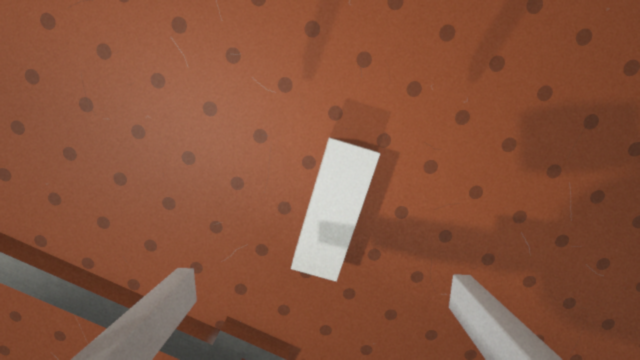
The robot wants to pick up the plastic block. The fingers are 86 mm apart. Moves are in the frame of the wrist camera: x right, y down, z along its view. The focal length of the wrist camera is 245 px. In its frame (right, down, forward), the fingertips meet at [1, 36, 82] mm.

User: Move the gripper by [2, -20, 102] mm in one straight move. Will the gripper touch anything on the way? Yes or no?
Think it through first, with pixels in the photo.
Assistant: Path of the gripper's tip: [322, 288] to [323, 201]
Height above the table: 93 mm to -11 mm
After 94 mm, a finger hits the table at [393, 198].
Answer: Yes

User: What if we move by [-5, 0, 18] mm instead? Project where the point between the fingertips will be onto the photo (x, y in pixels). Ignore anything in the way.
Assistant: [309, 268]

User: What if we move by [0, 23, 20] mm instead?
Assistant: [321, 321]

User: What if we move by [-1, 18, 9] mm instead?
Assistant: [318, 326]

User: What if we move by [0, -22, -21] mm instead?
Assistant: [322, 238]

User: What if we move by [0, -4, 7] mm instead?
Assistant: [321, 269]

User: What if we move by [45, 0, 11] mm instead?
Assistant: [439, 275]

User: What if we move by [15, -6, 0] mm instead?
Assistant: [366, 270]
